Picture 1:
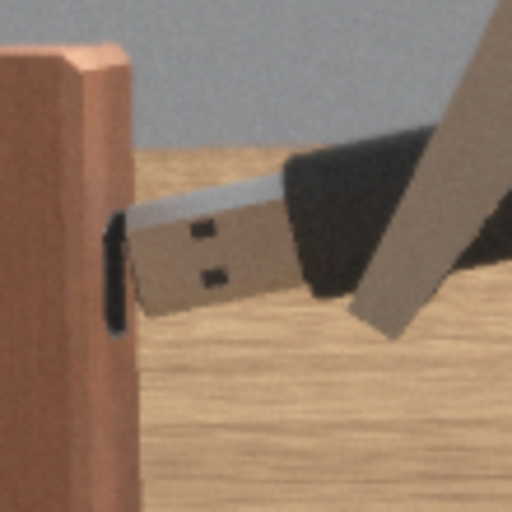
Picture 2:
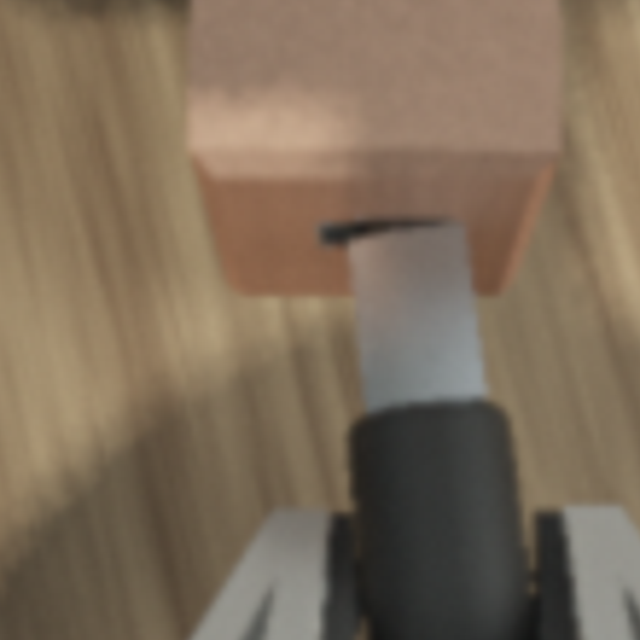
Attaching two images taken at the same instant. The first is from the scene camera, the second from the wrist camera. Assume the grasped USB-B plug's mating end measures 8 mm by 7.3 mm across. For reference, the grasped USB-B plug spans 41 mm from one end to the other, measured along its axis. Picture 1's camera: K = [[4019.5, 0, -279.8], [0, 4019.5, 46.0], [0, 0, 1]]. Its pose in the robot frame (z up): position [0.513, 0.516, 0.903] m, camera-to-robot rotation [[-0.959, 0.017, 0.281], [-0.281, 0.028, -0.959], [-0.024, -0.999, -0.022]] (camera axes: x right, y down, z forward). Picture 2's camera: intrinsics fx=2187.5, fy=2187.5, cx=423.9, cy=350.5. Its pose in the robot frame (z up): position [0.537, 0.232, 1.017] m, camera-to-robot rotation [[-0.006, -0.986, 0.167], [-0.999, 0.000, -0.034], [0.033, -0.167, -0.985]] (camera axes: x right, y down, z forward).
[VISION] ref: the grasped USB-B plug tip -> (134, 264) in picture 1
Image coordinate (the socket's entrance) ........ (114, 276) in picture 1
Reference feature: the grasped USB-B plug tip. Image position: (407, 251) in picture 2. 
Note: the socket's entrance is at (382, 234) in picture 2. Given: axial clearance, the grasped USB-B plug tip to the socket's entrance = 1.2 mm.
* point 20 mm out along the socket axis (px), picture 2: (383, 545)
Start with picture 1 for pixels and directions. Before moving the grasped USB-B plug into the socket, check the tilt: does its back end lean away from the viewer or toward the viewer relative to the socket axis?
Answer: away
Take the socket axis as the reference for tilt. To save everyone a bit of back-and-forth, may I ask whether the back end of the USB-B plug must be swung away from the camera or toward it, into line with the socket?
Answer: Toward
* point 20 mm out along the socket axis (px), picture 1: (393, 276)
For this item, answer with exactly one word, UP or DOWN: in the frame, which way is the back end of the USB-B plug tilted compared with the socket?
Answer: UP
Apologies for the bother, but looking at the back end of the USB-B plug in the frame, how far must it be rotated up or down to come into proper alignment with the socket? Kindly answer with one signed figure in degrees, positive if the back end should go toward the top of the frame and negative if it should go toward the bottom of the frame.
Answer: -12.0°
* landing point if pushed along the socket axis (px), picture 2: (407, 232)
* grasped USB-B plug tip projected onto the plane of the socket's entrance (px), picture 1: (117, 264)
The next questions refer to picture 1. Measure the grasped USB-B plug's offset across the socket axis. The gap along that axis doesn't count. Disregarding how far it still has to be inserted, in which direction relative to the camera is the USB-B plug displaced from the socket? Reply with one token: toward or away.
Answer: away
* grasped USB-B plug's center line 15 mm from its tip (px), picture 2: (432, 473)
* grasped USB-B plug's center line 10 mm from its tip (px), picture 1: (270, 235)
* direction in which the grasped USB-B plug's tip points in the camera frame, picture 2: [-0.11, -0.93, 0.36]
